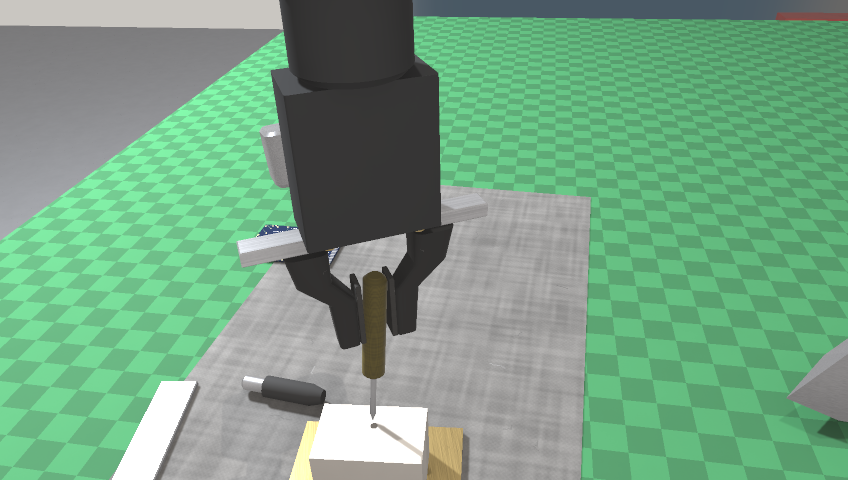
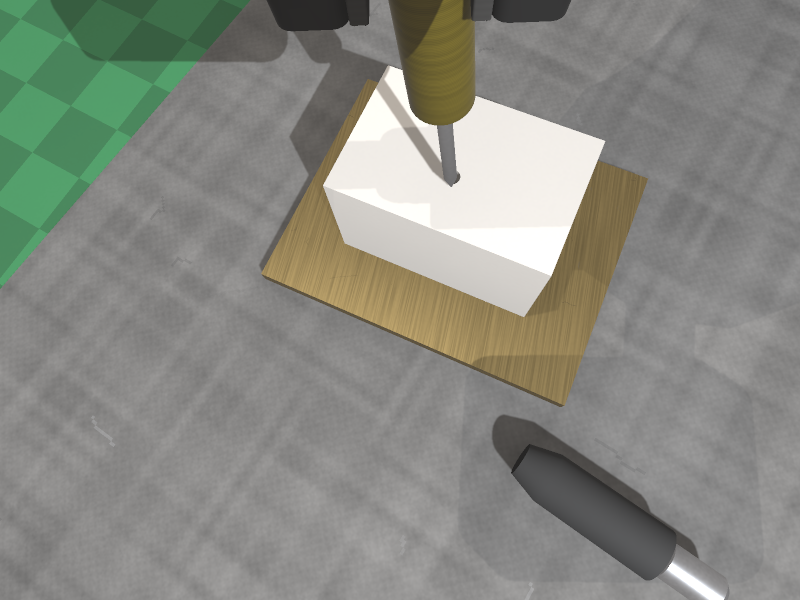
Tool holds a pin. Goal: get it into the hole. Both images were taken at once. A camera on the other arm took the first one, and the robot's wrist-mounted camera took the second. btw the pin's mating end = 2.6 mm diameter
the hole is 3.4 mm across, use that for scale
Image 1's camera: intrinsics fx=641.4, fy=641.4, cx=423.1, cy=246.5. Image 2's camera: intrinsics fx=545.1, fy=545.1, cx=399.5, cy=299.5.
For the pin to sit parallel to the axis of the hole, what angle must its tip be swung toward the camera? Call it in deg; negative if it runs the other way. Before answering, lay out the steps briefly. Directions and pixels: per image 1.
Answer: If it were straight, the pin would be seen about 43° from end-on
It's seen about 45° from end-on
Its tail end leans 45 - 43 = 2° away from the camera, so its tip points toward the camera
Final answer: -2
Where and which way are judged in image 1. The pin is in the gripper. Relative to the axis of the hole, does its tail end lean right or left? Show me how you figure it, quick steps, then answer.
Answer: Tip at (372,419)
50 mm back along its center line: (374,333)
If it were straight, that would be at (364,336)
The difference has a component of 10.3 px right
At about 2.39 px/mm, that's 10.3 / 2.39 = 4.3 mm
Its tail end leans asin(4.3 / 50) = 5° that way, so its tip points left
Final answer: Right
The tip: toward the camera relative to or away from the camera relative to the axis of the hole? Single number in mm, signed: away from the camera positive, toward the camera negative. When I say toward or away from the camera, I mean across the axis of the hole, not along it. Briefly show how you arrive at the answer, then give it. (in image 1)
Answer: Image 1: tip at (372,419), hole at (374,425)
Image 2: tip at (451,186), hole at (452,176)
Let g be the gap along the axis, d the offset away from image 1's camera, and s the offset to the right in image 1
s ≈ -0.3 mm
In image 1 it looks 2.8 mm out along the axis: 0.67 g + 0.74 d = 2.8
In image 2 it looks -1.9 mm out along the axis: 0.49 g - 0.87 d + 0.08 s = -1.9
Solving: g = 1.1 mm, d = 2.8 mm
Final answer: 2.8
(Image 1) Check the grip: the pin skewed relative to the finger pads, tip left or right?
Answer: Left
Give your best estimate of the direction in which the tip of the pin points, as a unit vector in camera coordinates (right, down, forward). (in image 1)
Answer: [-0.05, 0.86, 0.50]
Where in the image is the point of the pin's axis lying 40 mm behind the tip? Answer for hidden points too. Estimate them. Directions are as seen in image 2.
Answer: (436,44)
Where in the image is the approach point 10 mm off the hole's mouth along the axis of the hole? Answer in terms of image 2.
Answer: (454,149)
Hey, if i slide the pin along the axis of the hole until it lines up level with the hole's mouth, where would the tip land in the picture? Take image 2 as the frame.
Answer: (451,188)
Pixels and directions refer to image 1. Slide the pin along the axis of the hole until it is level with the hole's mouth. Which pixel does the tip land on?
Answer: (373,421)
